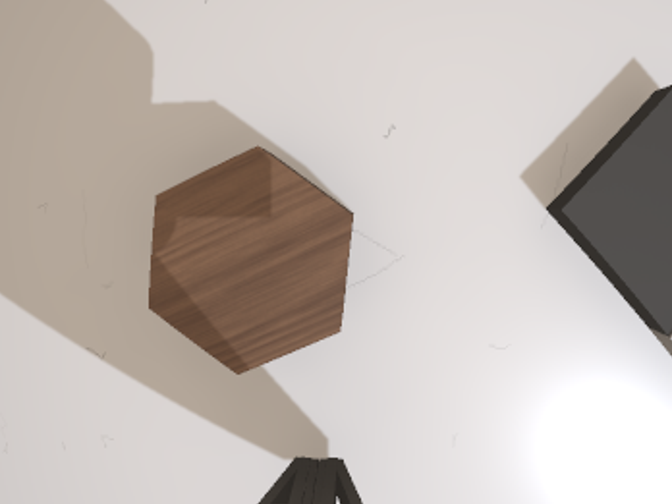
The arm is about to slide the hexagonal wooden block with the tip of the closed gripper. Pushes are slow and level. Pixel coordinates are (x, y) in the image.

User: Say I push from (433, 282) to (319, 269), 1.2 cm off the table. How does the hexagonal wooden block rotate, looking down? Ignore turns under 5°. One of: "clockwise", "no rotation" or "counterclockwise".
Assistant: no rotation
